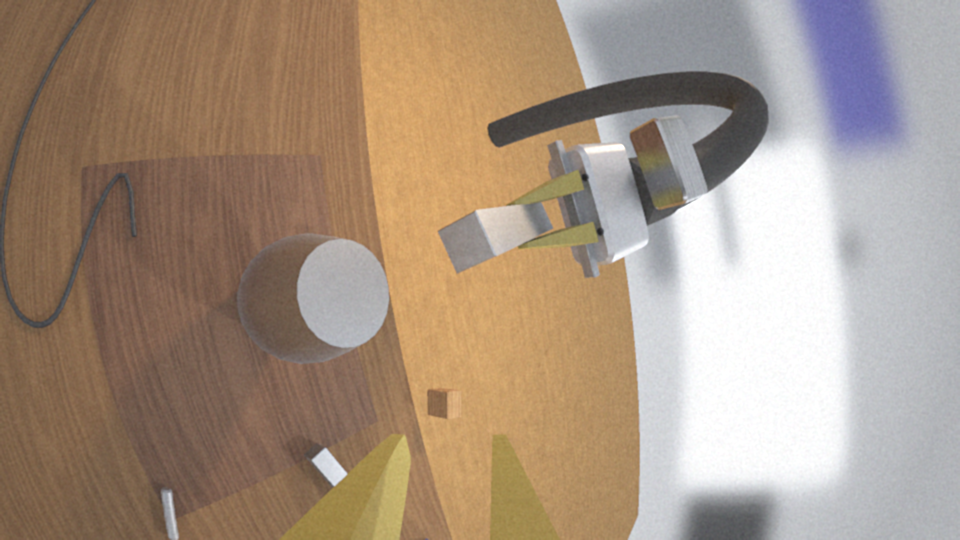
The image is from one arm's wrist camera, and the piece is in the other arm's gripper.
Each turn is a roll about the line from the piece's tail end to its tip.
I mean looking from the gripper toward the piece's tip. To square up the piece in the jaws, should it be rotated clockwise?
No
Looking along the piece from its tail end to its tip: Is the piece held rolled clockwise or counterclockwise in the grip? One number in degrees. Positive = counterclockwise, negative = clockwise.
-9.2
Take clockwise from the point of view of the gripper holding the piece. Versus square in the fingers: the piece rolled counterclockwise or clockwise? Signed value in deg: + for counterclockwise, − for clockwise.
-9.2
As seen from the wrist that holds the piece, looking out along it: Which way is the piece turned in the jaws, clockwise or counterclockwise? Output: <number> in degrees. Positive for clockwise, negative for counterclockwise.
+9.2
